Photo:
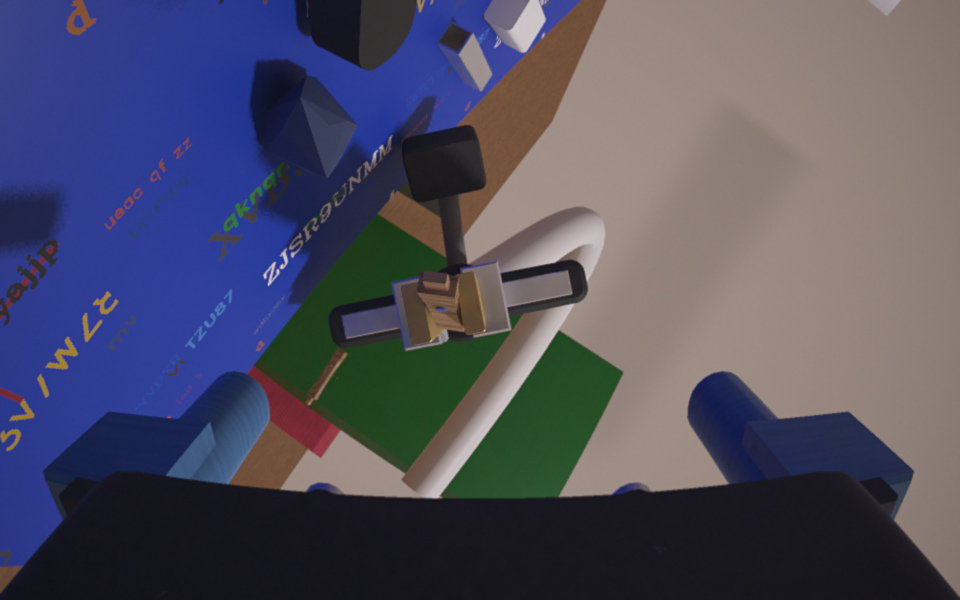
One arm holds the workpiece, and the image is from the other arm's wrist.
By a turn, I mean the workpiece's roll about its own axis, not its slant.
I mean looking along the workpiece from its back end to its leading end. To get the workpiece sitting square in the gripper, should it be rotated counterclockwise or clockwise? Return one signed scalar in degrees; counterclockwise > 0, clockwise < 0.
-19.2
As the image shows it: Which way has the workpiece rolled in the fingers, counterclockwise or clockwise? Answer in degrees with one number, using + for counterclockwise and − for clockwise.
-19.2
